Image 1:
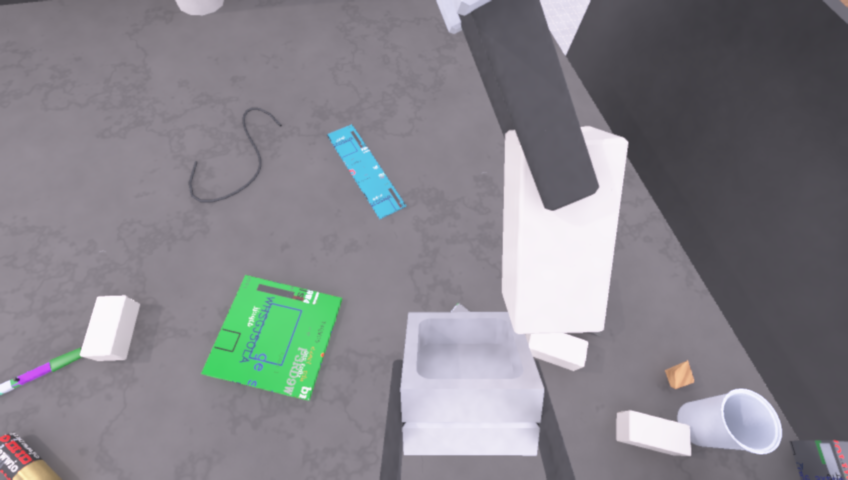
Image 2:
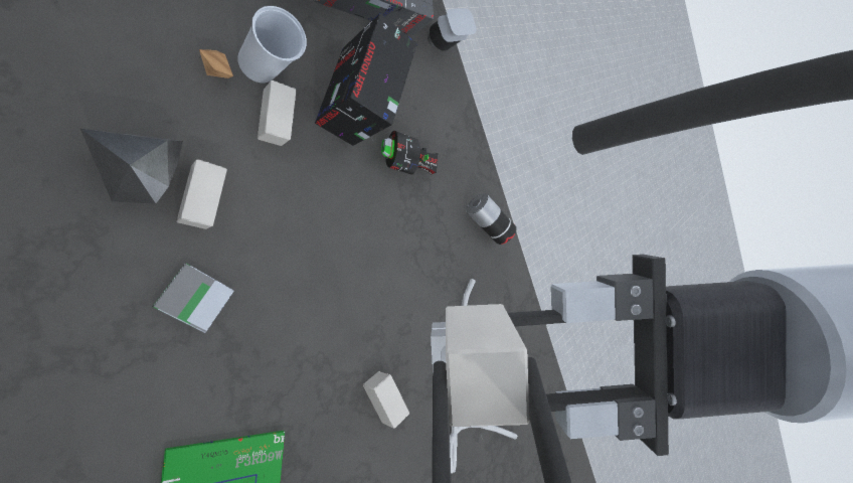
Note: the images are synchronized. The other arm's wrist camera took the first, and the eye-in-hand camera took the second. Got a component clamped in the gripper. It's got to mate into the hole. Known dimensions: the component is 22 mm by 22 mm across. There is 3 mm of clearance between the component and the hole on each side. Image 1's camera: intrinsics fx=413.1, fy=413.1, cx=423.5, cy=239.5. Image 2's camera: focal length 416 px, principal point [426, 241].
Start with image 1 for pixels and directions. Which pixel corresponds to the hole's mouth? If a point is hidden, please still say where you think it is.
[466, 345]
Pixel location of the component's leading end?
[548, 311]
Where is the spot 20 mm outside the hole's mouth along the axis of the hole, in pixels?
[468, 282]
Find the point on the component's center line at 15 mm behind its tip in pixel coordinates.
[551, 261]
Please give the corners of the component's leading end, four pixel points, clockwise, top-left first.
[504, 294], [573, 291], [599, 331], [517, 334]
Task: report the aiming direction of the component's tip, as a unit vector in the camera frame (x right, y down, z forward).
[0.05, 0.93, 0.37]
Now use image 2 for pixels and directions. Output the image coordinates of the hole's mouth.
[475, 376]
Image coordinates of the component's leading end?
[475, 332]
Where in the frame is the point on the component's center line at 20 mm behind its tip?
[479, 351]
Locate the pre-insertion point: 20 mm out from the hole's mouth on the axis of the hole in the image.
[479, 398]
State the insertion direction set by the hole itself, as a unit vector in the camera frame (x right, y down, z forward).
[0.05, -0.07, 1.00]
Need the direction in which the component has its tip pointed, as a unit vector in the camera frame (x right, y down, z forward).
[0.04, -0.10, 0.99]
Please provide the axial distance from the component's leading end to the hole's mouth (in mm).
11
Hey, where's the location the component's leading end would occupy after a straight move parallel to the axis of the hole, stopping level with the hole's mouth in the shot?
[473, 324]
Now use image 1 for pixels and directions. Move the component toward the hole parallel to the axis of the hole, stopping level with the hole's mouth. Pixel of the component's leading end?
[544, 345]
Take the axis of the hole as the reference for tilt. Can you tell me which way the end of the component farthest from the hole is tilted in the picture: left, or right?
Left
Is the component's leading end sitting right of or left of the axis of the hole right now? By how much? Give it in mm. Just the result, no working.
21 mm right
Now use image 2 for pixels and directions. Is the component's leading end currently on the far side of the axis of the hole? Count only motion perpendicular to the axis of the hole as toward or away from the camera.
No
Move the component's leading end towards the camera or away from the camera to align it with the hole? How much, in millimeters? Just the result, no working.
22 mm away
